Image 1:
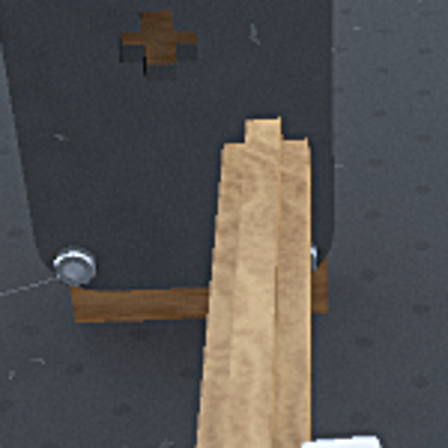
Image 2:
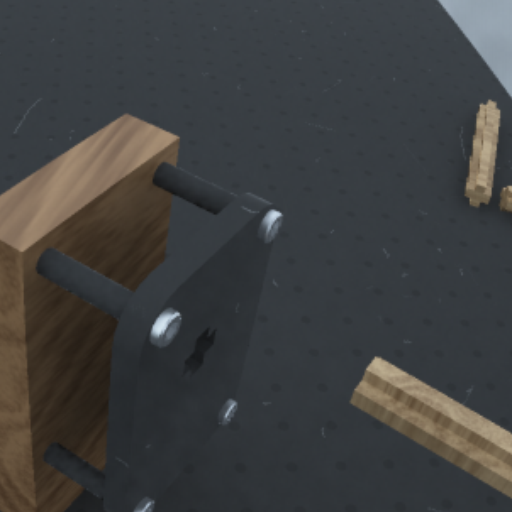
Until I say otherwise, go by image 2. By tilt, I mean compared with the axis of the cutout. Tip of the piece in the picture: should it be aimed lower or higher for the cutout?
lower
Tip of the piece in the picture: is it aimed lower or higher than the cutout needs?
higher
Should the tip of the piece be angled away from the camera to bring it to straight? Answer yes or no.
no
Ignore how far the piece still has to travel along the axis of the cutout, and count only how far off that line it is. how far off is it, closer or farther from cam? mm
farther, 10 mm
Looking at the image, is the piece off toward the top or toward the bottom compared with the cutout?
It's off toward the top of the image.
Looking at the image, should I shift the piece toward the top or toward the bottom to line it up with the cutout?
Shift it toward the bottom of the image.
